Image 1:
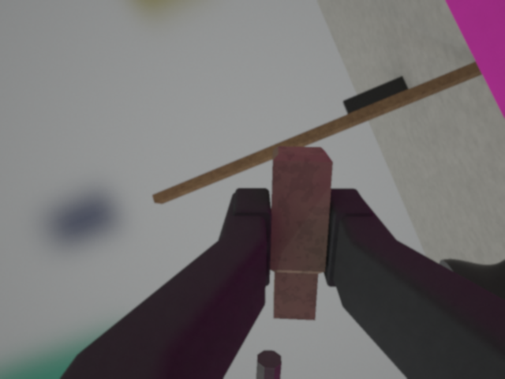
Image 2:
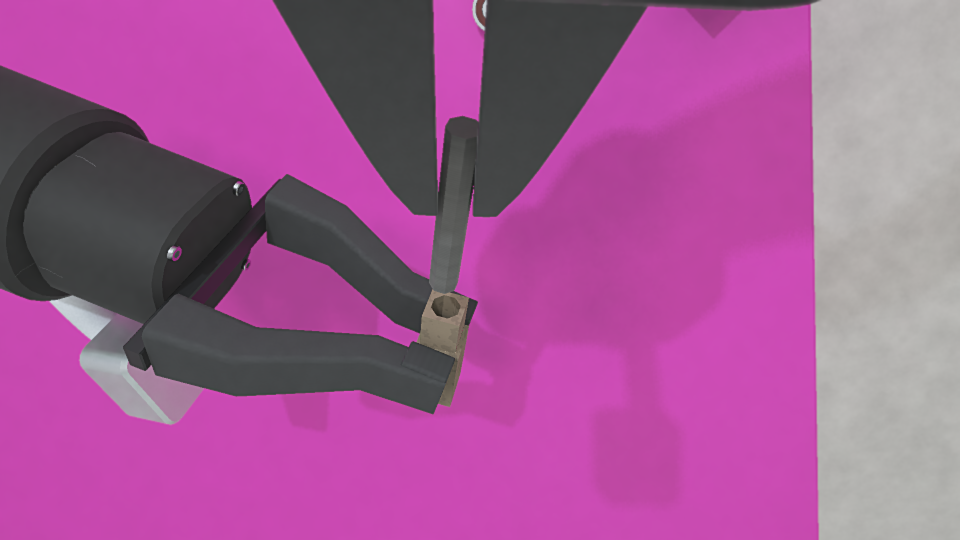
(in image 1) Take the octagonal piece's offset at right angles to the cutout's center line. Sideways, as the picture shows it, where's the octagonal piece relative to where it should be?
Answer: Too far left
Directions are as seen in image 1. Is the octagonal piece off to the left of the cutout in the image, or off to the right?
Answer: It's off to the left.
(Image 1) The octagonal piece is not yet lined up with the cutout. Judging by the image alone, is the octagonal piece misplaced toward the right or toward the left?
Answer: Toward the left
